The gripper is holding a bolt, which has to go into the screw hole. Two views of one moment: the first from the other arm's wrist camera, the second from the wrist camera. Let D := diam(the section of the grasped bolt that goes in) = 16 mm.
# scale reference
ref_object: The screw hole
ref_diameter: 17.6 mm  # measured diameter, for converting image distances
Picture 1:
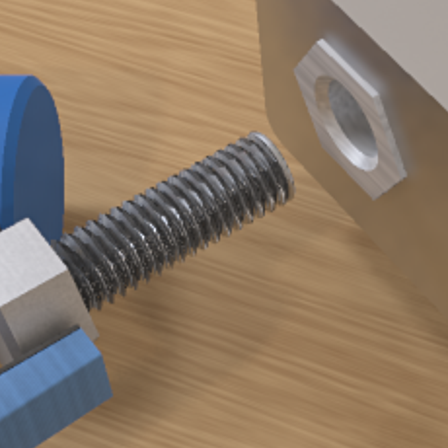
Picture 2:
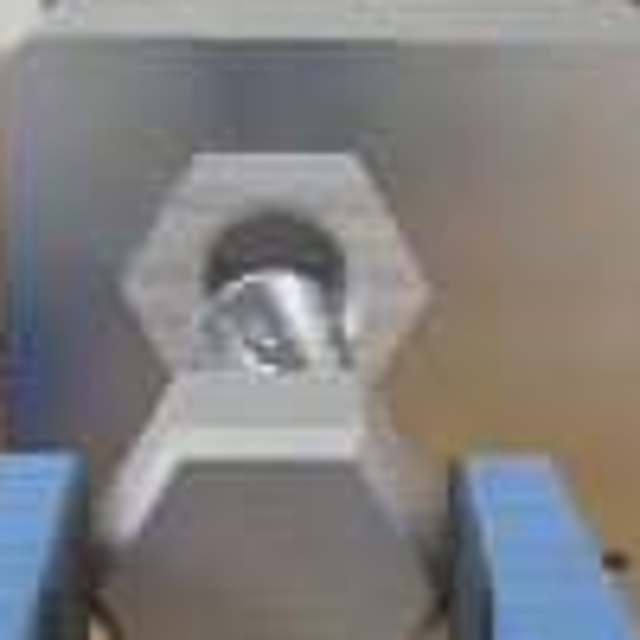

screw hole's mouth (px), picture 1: (345, 123)
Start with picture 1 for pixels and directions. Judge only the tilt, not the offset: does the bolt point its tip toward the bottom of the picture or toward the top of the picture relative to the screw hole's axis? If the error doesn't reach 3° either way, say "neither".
neither
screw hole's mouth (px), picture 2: (275, 288)
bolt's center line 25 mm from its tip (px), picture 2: (272, 420)
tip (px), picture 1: (273, 165)
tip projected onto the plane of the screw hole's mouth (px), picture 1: (345, 124)
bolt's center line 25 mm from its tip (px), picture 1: (164, 226)
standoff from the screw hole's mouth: 17 mm
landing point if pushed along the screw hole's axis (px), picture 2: (274, 293)
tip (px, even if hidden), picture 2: (274, 339)
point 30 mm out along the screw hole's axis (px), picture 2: (275, 371)
